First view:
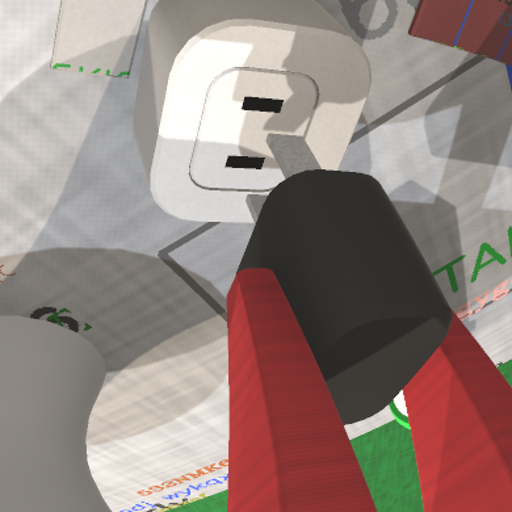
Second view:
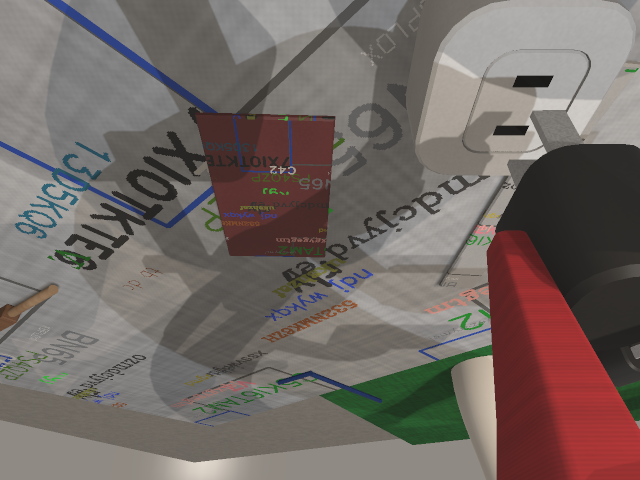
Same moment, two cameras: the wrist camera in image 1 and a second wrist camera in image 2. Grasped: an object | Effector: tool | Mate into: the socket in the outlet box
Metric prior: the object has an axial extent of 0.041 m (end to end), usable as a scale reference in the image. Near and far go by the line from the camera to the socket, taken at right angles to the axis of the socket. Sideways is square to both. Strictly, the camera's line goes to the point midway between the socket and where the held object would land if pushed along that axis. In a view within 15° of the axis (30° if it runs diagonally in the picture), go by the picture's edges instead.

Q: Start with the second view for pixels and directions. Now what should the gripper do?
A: It's lined up and straight, so slide it straight in.
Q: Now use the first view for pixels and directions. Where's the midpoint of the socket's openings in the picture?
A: (253, 134)
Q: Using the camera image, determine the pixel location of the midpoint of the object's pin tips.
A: (272, 167)
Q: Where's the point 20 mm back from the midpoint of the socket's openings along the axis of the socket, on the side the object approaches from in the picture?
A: (291, 209)
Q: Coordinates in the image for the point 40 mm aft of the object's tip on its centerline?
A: (360, 371)
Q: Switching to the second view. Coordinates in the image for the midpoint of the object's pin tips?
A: (533, 137)
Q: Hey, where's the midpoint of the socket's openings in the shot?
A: (521, 107)
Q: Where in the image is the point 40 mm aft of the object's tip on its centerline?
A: (614, 312)
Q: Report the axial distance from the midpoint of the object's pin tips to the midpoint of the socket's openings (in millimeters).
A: 9.9 mm
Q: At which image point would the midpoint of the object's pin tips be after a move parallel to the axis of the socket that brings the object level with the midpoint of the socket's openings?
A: (520, 108)
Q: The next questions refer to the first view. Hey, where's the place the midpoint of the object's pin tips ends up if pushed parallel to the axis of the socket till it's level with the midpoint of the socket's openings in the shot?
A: (254, 133)
